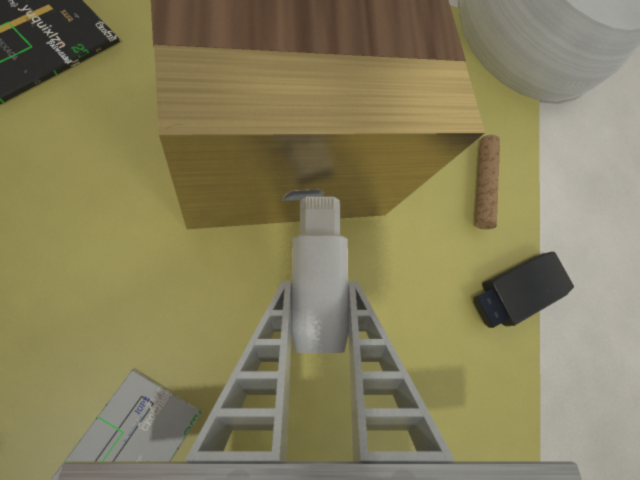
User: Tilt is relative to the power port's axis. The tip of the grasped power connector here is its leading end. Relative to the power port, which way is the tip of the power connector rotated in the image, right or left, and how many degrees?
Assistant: Right, 9 degrees
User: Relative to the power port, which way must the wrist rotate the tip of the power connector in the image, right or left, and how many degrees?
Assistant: Left, 9 degrees
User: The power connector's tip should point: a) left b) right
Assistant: a
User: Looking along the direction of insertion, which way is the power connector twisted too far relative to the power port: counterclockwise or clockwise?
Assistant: counterclockwise
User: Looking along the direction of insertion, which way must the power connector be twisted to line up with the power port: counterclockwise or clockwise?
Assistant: clockwise
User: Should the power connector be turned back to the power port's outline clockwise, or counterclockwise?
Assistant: clockwise
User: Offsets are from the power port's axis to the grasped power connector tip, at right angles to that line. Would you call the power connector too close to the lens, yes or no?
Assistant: Yes
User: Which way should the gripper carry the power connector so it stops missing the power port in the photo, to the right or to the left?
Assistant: It should carry it to the left.
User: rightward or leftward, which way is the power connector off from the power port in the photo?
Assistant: rightward
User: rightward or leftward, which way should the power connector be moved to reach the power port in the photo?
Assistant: leftward
